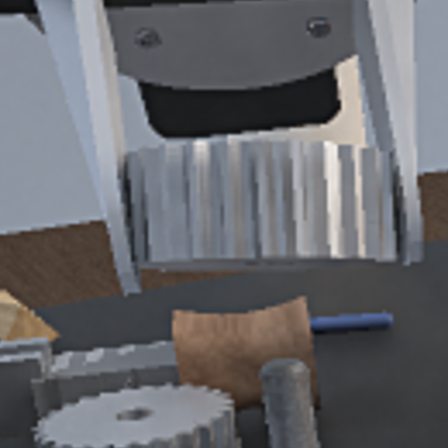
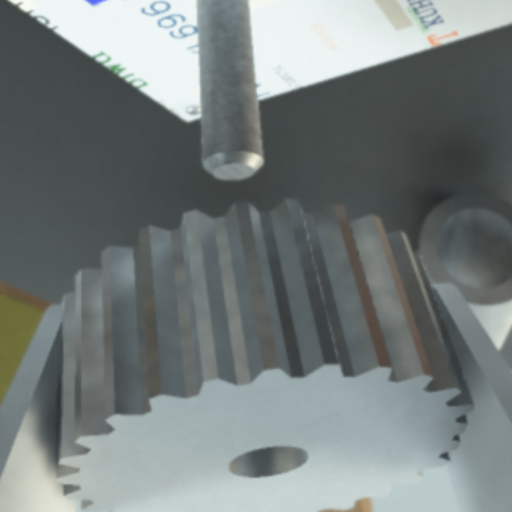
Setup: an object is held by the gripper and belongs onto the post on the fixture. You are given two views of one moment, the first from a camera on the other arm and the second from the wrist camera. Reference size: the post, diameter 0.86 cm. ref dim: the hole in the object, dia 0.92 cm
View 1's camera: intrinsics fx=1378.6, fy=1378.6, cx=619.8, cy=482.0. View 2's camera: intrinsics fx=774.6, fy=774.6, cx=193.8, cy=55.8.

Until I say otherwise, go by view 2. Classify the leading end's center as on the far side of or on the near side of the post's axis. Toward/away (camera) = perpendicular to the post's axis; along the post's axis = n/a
far side
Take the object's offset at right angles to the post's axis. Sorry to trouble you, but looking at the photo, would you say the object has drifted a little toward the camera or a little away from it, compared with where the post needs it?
away
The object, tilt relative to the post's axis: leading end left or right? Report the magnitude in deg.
5 degrees left
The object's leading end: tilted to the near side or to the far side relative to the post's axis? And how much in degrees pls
15 degrees to the far side
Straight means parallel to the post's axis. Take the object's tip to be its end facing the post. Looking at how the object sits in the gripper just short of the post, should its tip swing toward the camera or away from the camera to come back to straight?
Its tip should swing 15° toward the camera.
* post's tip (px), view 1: [282, 362]
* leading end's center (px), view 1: [269, 264]
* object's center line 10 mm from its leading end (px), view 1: [265, 207]
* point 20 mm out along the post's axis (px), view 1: [266, 256]
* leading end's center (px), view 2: [243, 309]
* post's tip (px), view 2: [233, 171]
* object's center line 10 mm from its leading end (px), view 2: [255, 385]
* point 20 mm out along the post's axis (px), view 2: [242, 318]
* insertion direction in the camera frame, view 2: [-0.03, -0.86, 0.51]
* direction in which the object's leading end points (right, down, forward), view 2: [-0.10, -0.68, 0.72]
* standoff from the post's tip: 19 mm
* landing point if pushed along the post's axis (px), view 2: [234, 174]
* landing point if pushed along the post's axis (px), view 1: [283, 364]
